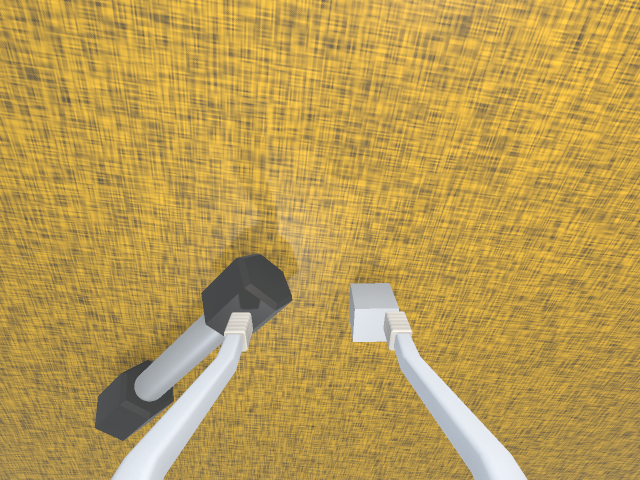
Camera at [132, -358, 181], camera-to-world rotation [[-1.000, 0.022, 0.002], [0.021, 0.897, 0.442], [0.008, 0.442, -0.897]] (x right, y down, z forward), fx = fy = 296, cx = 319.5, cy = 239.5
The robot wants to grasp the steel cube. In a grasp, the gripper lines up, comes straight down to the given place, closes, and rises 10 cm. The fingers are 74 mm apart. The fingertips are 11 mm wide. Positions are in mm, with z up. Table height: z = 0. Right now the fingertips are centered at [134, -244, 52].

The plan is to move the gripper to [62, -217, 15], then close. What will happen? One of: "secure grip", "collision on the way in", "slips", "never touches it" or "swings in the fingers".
collision on the way in

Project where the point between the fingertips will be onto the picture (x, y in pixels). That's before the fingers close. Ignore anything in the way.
[419, 312]

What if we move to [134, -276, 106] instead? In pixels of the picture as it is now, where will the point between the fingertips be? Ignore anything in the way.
[316, 355]

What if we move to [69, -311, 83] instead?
[491, 233]
